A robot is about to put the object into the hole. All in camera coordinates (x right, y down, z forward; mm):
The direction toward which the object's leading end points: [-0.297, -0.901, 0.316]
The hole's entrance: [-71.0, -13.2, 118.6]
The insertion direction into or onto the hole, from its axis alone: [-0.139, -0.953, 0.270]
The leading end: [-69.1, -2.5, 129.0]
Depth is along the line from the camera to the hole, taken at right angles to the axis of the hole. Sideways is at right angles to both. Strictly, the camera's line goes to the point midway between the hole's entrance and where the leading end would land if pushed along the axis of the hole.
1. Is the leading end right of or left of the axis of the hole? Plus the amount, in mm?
Right, 6.9 mm
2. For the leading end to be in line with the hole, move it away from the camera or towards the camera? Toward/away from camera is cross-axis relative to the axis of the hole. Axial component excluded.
Towards
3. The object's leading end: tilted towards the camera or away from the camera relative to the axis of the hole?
Away
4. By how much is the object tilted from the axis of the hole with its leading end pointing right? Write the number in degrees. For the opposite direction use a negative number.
-7
